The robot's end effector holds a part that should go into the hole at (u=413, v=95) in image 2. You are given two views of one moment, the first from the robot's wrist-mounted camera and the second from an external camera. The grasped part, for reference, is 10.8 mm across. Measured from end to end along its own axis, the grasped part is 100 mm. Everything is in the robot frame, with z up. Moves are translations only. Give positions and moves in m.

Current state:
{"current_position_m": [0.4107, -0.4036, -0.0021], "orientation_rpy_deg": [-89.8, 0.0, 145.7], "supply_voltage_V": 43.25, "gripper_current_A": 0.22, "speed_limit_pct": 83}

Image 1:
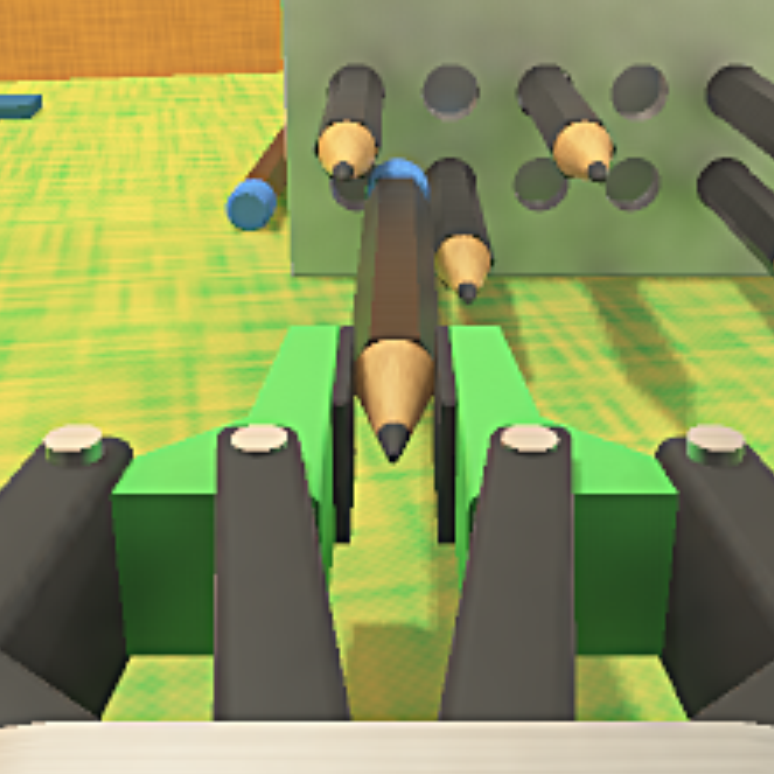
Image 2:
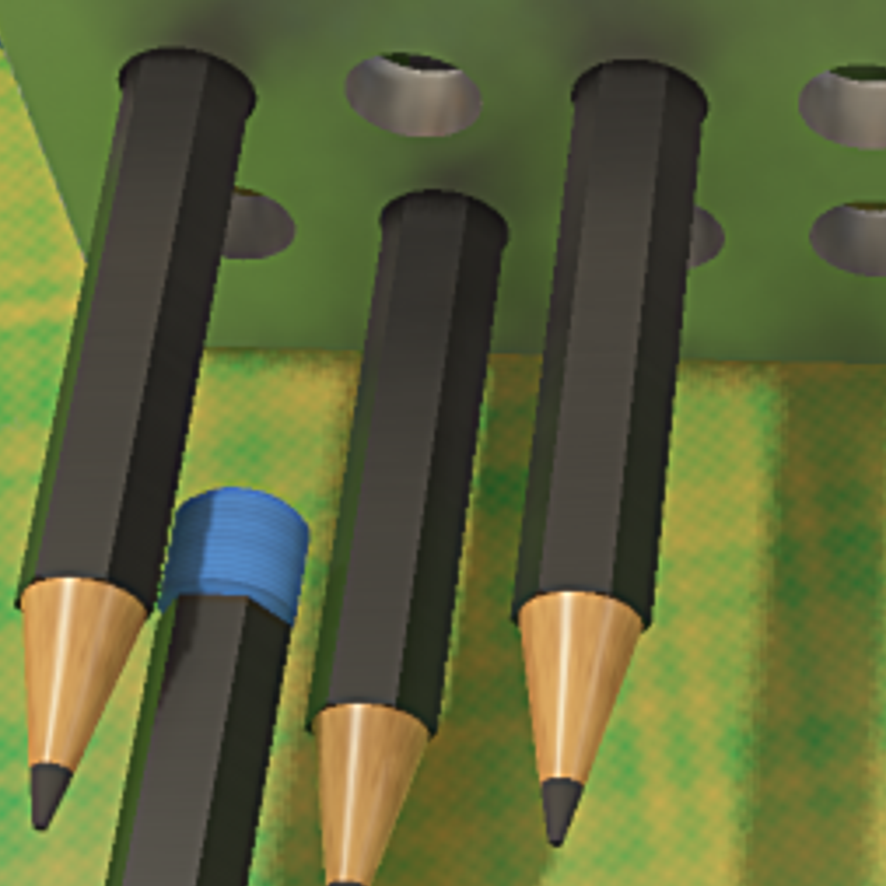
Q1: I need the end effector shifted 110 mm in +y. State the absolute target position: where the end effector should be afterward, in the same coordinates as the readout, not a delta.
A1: [0.4107, -0.2936, -0.0021]
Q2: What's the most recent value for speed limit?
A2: 83%
